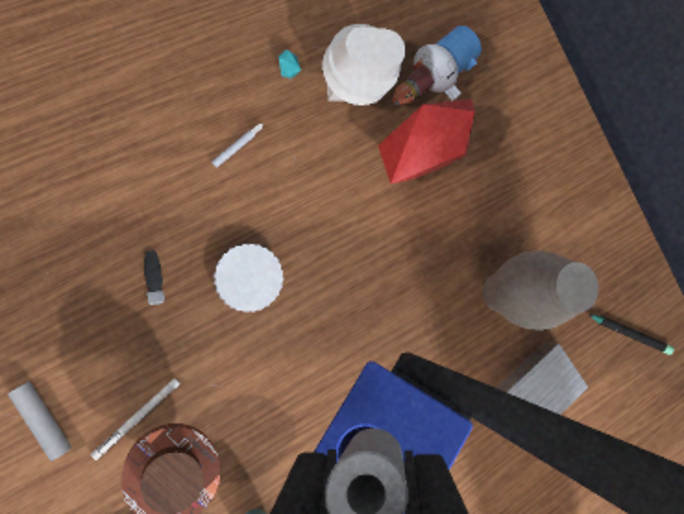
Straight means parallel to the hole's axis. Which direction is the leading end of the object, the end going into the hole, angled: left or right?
right
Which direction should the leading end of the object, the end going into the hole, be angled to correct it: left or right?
left
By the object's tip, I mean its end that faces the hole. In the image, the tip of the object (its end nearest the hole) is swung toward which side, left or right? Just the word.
right
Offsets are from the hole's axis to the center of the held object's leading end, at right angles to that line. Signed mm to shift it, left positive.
2.4 mm
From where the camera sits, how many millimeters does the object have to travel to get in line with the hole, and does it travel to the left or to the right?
2.4 mm, to the left
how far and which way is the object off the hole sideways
2.4 mm right
